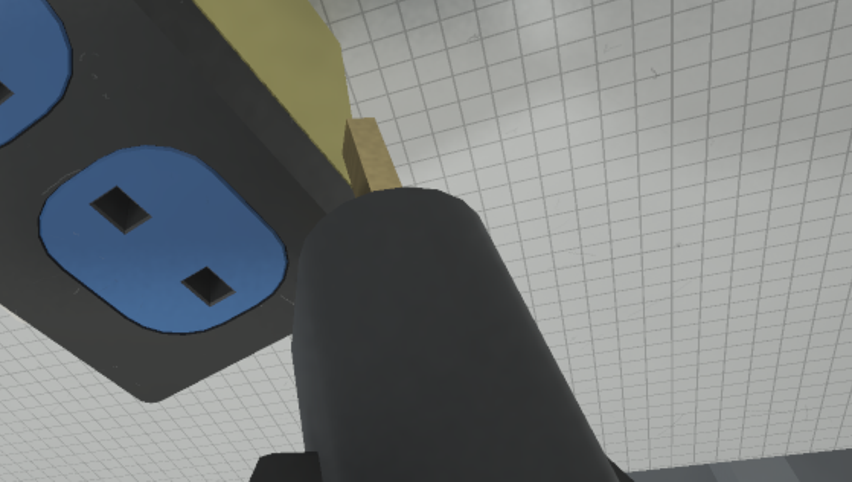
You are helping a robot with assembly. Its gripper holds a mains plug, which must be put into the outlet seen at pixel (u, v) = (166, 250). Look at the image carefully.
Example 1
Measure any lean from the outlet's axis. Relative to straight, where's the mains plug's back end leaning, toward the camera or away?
It's leaning away from the camera.
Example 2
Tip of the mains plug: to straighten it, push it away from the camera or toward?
Away
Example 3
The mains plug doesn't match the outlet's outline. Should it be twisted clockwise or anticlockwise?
anticlockwise
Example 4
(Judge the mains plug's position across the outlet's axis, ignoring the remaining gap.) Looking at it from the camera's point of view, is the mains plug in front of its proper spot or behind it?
front
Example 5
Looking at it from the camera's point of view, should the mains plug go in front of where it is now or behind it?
behind
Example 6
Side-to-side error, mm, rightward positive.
29.8 mm
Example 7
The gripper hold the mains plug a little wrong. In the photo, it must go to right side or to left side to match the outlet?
Left side
